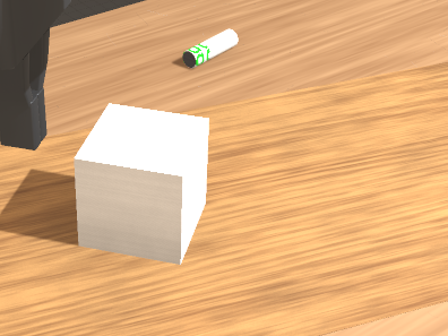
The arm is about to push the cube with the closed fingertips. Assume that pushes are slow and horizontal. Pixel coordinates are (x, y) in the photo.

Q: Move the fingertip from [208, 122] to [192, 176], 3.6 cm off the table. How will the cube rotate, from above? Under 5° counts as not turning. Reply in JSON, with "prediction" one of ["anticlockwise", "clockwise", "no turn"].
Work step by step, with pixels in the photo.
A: In the photo, it goes mostly down.
The center of mass is at [143, 182]. Projected to the push's height, it's at [143, 173].
The push's line passes right of the center of mass.
Pushing down, right of the center of mass, turns it clockwise.
Answer: {"prediction": "clockwise"}
